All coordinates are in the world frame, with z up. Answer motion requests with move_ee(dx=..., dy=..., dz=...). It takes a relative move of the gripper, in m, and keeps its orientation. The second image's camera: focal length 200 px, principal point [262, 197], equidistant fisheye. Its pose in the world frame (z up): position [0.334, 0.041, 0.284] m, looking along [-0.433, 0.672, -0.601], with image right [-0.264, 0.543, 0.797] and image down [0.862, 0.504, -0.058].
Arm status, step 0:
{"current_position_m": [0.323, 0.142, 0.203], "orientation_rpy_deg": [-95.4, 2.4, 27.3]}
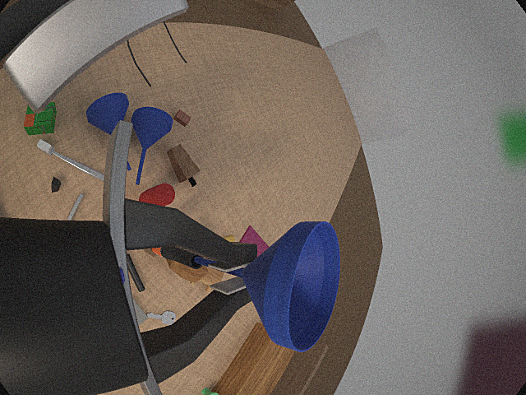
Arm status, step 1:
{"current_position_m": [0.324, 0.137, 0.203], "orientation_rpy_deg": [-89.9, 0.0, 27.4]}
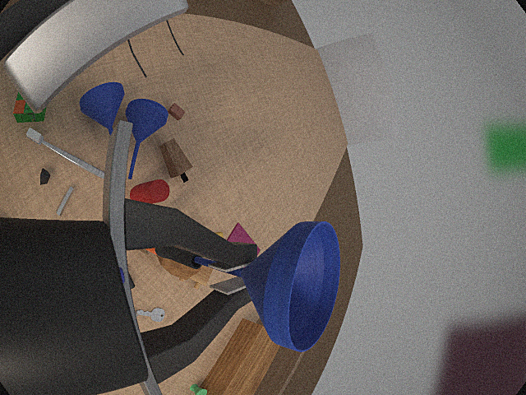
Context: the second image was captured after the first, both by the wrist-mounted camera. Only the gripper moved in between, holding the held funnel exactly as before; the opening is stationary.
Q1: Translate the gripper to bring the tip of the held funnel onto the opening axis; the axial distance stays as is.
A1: move_ee(dx=0.001, dy=0.001, dz=0.000)

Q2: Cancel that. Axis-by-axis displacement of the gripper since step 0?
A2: [0.001, -0.005, 0.000]
